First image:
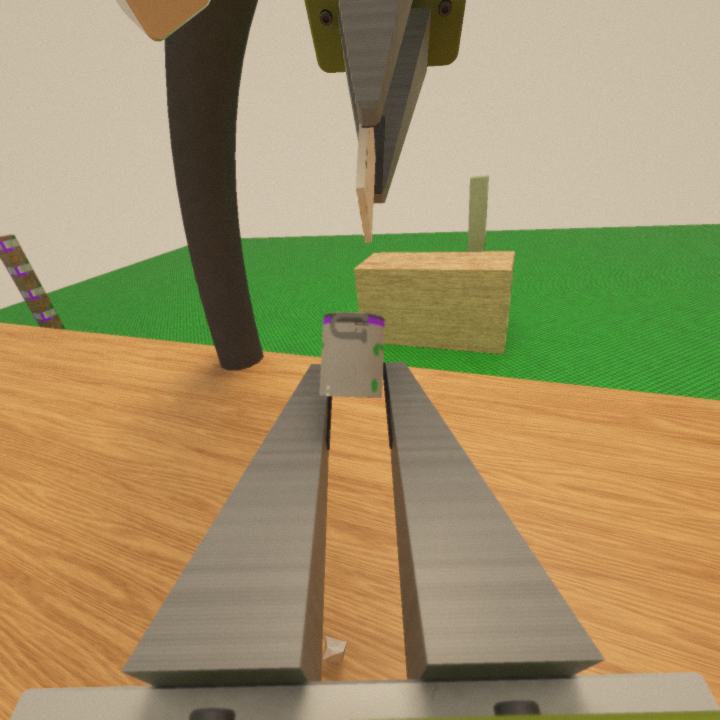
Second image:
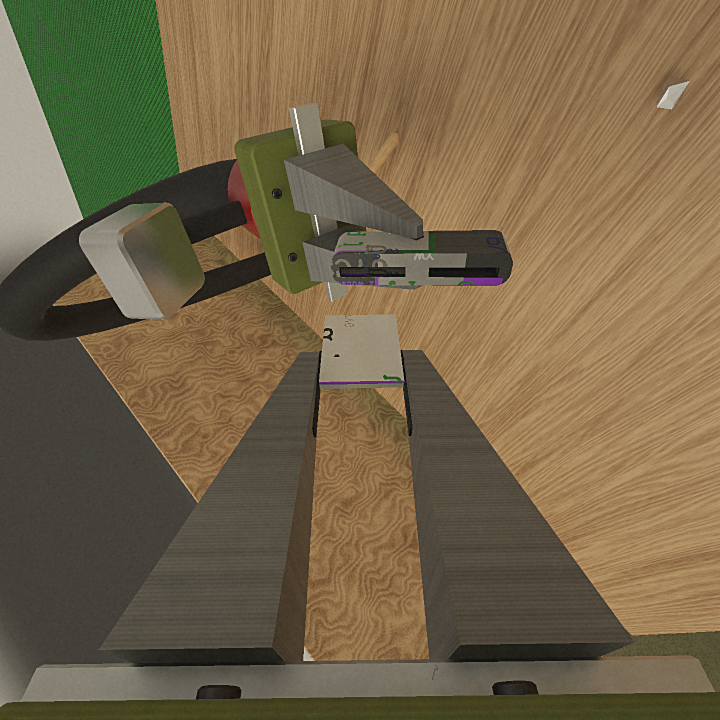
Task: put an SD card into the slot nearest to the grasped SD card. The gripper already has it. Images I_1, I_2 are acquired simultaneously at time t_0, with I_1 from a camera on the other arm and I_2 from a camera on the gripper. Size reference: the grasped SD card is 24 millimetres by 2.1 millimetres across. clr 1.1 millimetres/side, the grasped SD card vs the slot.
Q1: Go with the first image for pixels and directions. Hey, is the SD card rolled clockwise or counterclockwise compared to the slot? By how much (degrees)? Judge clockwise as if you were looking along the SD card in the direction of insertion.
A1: Clockwise, 3°

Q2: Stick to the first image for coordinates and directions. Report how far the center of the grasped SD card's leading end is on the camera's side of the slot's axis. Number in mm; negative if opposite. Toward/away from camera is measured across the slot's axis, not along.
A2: 1.0

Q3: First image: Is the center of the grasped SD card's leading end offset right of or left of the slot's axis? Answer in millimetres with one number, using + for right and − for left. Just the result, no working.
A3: -0.1

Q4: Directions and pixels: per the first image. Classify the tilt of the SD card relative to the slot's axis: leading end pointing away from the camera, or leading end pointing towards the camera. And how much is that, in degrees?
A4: Towards, 8°

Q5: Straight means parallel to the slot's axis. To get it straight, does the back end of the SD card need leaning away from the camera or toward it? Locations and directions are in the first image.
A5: Toward the camera

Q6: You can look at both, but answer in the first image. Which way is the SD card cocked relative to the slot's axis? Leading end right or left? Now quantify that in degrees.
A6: 0°
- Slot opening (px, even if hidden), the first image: [360, 326]
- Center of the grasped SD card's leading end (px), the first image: [364, 218]
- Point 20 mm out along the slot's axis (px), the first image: [363, 253]
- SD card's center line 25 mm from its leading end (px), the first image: [368, 141]
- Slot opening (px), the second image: [372, 272]
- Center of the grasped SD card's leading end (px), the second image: [360, 316]
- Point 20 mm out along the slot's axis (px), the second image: [366, 301]
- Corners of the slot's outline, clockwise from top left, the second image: [339, 267], [405, 267], [405, 277], [340, 276]
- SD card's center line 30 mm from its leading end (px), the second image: [361, 380]
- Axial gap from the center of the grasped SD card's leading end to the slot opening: 29.4 mm
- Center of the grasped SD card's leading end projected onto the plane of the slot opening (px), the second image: [369, 271]
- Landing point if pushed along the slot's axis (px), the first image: [359, 325]

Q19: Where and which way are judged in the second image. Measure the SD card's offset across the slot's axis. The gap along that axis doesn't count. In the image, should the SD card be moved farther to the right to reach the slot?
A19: Yes

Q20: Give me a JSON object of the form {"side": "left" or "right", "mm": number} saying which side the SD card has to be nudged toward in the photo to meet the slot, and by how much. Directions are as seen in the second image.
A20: {"side": "right", "mm": 1.0}
